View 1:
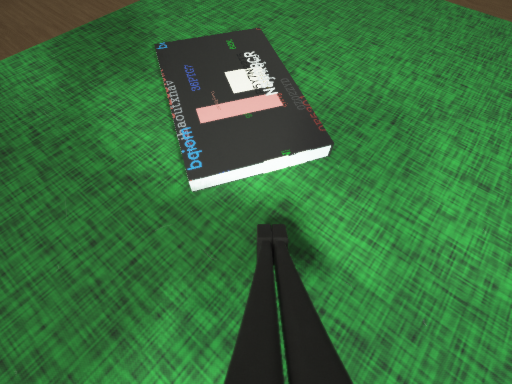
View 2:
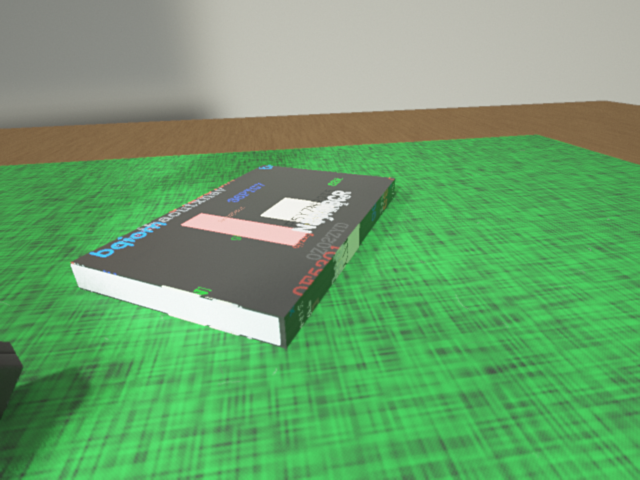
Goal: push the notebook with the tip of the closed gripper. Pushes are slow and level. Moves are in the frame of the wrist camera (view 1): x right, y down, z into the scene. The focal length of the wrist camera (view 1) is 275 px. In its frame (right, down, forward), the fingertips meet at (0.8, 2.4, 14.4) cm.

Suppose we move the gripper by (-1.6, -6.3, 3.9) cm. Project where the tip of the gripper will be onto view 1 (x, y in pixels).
(243, 132)

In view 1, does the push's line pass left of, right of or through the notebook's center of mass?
Through it

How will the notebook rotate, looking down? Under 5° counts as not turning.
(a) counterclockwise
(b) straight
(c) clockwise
b
